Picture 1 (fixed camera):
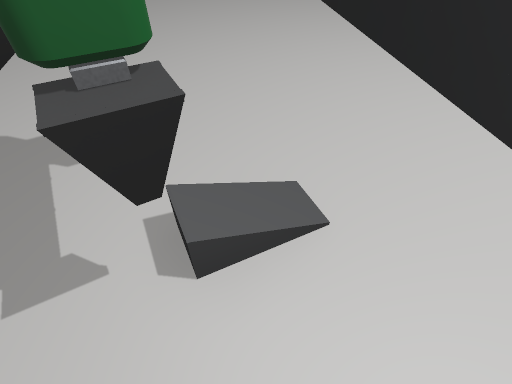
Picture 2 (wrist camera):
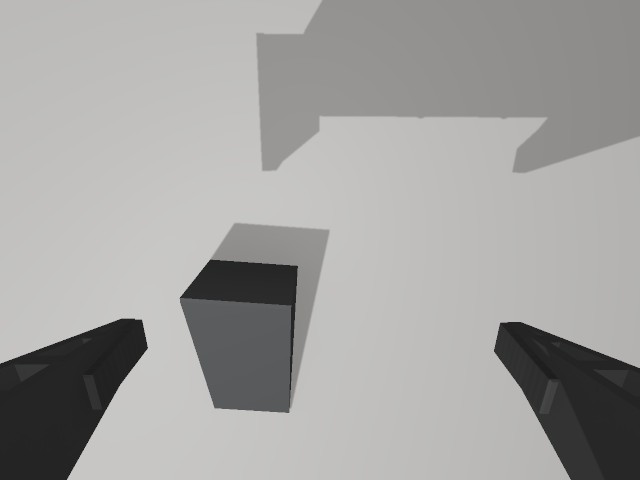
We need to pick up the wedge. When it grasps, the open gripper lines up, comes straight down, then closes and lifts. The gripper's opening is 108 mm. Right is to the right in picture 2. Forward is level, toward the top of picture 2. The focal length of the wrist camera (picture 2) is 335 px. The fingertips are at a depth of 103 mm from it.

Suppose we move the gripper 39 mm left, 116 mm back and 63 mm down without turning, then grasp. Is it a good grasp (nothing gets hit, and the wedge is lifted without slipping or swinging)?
No

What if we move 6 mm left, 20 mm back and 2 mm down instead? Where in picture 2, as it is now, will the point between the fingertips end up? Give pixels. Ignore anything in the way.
[301, 382]

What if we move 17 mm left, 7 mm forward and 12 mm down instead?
[270, 296]

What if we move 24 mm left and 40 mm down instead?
[264, 277]
